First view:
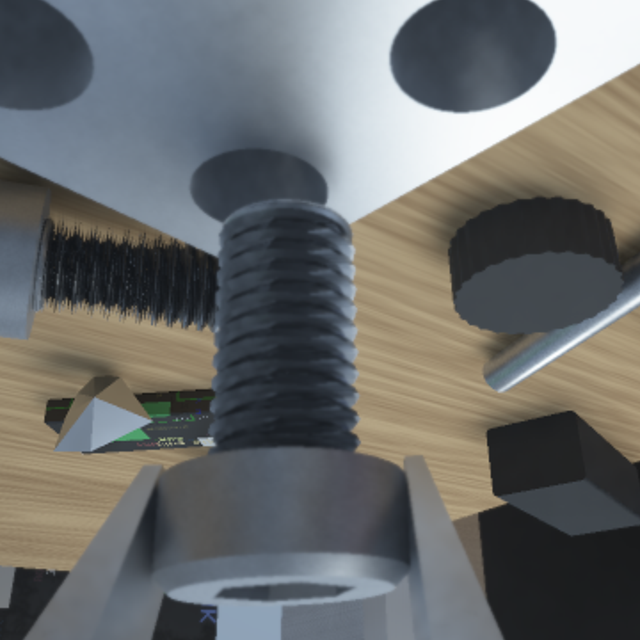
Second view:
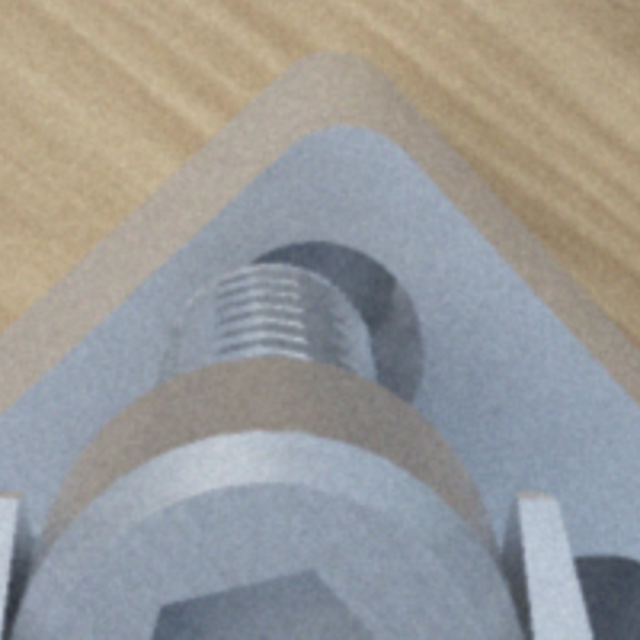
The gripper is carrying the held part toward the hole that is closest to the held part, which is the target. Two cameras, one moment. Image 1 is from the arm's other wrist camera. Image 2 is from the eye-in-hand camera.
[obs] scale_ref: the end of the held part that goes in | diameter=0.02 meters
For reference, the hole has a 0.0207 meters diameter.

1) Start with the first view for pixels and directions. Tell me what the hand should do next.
Tilt the held part's back end 2° to the near side, pivoting on its tip. Shift the held part 4.2 mm left and 0.6 mm to the near side. Then guide it straight in.
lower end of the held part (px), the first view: (287, 232)
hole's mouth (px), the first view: (259, 192)
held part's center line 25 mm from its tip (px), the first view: (285, 391)
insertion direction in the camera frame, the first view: [-0.05, -0.88, 0.48]
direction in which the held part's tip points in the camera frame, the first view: [-0.05, -0.89, 0.45]
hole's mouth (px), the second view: (314, 352)
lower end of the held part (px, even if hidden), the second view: (269, 371)
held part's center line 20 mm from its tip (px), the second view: (268, 475)
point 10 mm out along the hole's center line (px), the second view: (316, 401)
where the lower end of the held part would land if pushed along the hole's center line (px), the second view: (269, 340)
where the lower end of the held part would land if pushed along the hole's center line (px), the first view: (288, 196)
